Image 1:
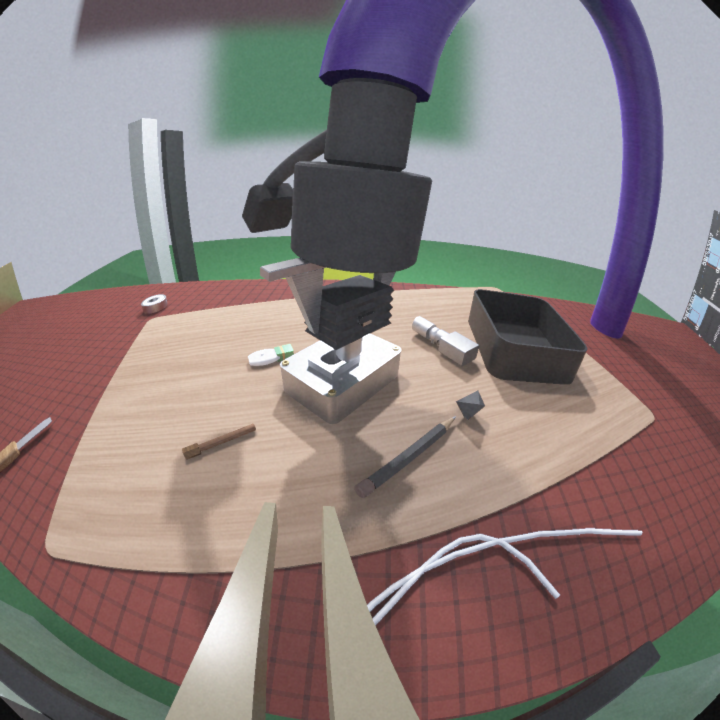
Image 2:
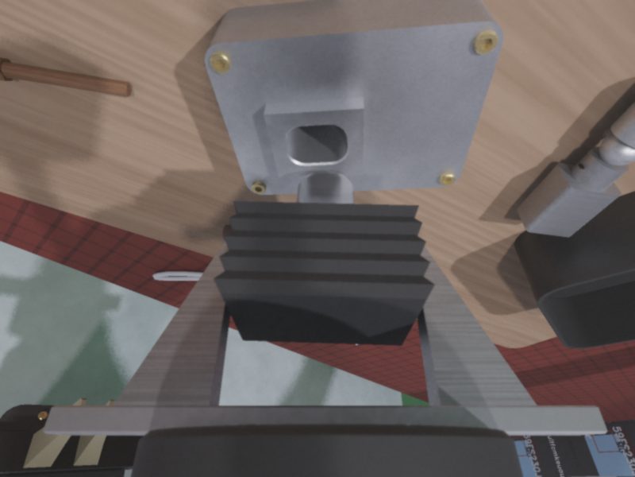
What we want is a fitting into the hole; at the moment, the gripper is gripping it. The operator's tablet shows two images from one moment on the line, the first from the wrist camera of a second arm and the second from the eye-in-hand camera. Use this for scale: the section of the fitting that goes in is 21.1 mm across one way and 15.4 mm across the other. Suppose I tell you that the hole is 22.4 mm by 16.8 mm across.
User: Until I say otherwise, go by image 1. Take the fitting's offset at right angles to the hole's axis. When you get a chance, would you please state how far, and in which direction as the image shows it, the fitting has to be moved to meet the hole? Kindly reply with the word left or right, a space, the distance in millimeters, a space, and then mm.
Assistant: left 11.8 mm

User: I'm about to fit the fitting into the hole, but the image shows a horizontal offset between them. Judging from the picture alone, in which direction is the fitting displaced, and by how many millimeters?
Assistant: Right, 11.8 mm.

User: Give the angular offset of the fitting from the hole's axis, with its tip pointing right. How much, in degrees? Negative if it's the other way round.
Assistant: 0.1

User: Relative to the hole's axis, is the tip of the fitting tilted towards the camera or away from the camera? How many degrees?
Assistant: away, 0.2°

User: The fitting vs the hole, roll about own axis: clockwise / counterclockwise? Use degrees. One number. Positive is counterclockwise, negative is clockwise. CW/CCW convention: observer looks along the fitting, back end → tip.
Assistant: -4.9

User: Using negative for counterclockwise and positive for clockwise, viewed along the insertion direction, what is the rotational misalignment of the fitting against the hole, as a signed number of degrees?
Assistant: +4.9°

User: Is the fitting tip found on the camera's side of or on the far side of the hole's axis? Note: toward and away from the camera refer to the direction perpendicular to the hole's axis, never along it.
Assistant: camera's side

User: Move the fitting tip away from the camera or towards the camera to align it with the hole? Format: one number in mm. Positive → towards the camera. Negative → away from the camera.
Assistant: -8.0
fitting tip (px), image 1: [348, 355]
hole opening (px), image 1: [334, 356]
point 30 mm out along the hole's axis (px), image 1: [333, 324]
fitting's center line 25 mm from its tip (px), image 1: [349, 328]
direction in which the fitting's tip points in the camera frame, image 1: [-0.02, 0.83, 0.56]
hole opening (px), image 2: [317, 146]
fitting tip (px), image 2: [325, 185]
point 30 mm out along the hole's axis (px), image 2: [314, 206]
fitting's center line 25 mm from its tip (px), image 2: [324, 236]
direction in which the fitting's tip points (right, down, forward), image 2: [0.03, -0.79, 0.61]
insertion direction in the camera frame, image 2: [0.03, -0.79, 0.61]
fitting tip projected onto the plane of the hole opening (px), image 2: [326, 174]
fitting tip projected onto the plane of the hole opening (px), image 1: [348, 362]

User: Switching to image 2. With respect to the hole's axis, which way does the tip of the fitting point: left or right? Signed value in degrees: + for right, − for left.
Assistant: 0.2
